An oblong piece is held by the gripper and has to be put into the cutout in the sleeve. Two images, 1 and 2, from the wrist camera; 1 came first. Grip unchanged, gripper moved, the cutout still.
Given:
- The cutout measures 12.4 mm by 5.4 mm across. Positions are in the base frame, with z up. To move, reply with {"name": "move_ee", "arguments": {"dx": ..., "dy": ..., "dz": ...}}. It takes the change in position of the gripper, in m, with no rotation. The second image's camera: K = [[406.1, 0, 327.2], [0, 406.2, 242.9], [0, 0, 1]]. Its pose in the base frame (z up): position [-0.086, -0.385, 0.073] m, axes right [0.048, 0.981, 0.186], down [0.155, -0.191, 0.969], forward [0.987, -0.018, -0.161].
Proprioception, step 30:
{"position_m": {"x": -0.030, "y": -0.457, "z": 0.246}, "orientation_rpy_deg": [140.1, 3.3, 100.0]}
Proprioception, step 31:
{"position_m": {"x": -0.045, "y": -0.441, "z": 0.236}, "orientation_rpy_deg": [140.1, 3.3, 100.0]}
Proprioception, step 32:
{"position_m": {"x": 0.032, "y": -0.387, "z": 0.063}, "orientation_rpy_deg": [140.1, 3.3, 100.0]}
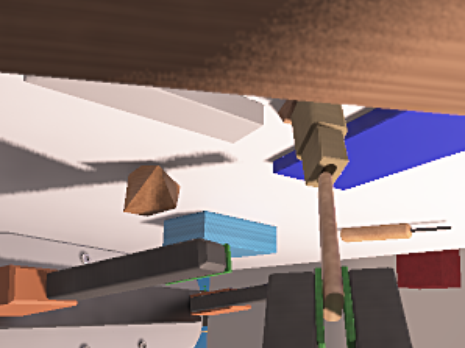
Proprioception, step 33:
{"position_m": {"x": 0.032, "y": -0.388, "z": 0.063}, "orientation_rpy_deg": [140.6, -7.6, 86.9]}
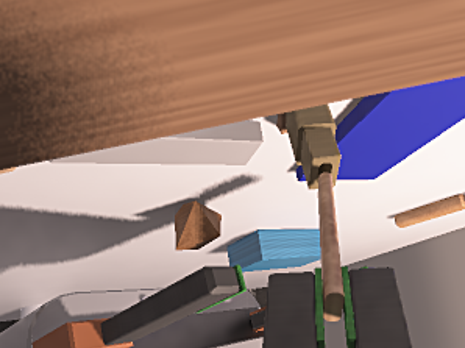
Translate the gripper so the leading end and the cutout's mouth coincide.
{"name": "move_ee", "arguments": {"dx": 0.001, "dy": 0.001, "dz": -0.005}}
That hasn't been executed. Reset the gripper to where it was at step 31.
{"name": "move_ee", "arguments": {"dx": -0.077, "dy": -0.053, "dz": 0.173}}
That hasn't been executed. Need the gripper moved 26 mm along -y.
{"name": "move_ee", "arguments": {"dx": 0.000, "dy": -0.026, "dz": 0.000}}
